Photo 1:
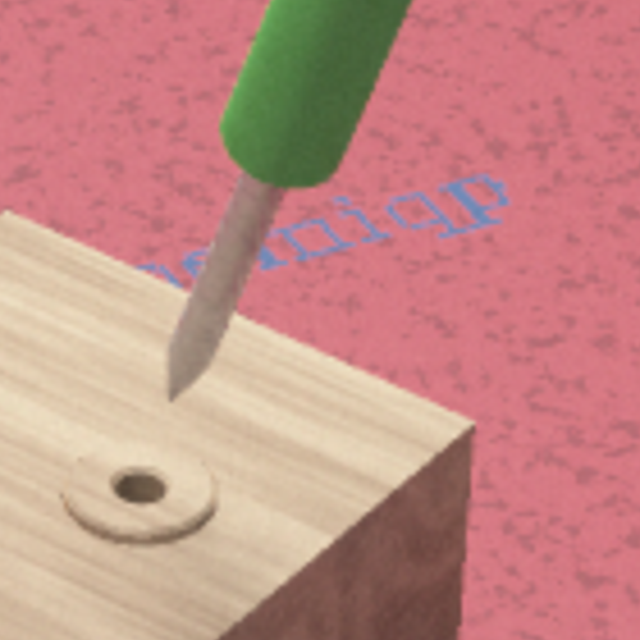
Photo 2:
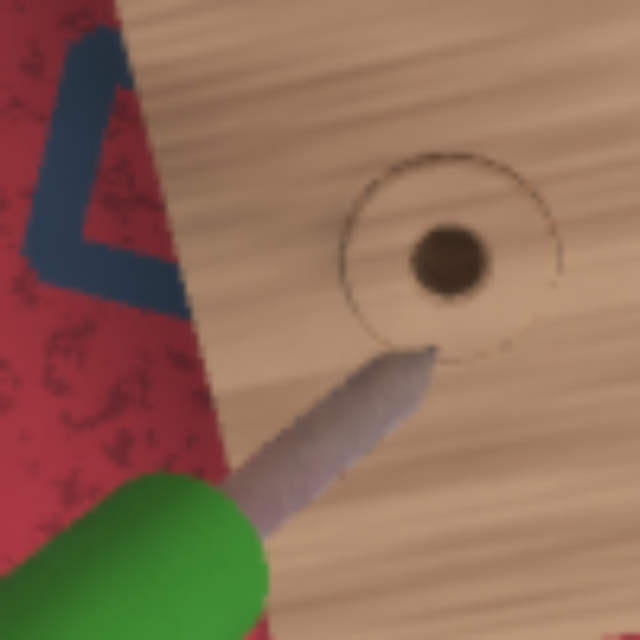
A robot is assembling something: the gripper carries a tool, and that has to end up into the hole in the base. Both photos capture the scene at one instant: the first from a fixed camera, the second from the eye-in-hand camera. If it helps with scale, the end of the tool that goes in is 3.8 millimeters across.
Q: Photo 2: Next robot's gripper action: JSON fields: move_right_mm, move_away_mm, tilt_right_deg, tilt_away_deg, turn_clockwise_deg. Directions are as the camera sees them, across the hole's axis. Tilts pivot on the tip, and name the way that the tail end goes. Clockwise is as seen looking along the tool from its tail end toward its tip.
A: {"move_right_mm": -0.4, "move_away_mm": -2.8, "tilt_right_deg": 18, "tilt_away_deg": -6, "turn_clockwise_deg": 0}
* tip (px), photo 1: (170, 399)
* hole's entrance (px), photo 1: (140, 484)
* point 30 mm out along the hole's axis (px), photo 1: (151, 177)
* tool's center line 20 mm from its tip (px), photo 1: (239, 240)
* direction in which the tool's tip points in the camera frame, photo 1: [-0.26, 0.66, 0.70]
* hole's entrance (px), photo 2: (447, 264)
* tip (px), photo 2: (434, 350)
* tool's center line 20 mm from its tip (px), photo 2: (281, 477)
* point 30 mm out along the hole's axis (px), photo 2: (406, 444)
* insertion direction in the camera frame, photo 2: [0.26, -0.42, 0.87]
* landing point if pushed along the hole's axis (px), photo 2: (443, 309)
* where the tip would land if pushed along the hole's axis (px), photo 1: (168, 472)

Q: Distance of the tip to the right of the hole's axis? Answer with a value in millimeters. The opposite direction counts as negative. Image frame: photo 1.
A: +2

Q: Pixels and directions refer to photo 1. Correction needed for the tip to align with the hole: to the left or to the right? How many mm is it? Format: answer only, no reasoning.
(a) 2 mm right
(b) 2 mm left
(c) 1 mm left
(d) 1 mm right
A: b
